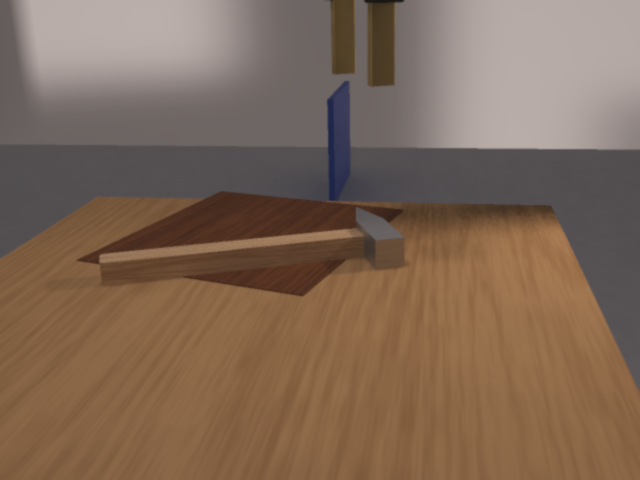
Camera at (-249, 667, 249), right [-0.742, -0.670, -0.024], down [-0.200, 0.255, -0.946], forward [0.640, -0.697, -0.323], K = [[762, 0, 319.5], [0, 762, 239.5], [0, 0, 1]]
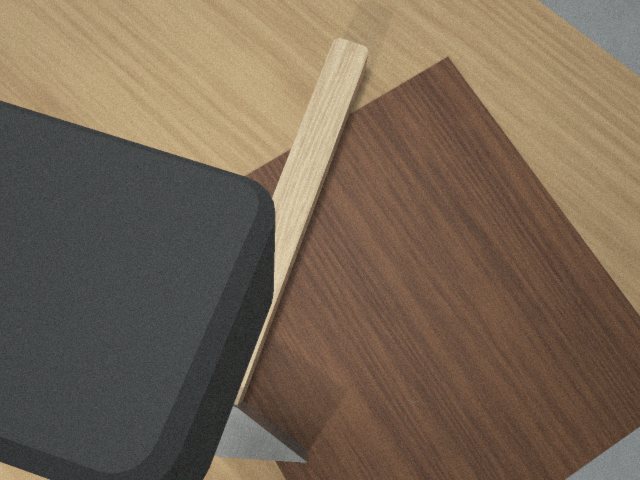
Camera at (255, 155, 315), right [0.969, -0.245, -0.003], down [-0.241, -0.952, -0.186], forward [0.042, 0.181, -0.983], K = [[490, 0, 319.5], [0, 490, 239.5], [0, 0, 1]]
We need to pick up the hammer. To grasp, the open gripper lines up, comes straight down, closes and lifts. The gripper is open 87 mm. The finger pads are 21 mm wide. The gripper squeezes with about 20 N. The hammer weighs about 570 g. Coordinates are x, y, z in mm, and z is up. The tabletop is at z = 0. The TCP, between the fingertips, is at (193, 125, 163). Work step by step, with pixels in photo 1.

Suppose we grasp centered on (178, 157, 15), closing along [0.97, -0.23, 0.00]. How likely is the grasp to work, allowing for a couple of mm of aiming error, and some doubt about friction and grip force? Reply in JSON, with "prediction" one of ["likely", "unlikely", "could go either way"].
Open fingertips: (326, 234) and (383, 259)
Their height above the table: 15 mm
Way in: clear.
The fingers overlap it by 13 mm from their tips.
Width at the pads: 67 mm
Once gripped, the pads press on it head-on.
Weight: about 570 g
Center of mass: (357, 240), 15 mm horizontally from the middle of where it's gripped
The pads can hold that.
Answer: {"prediction": "likely"}
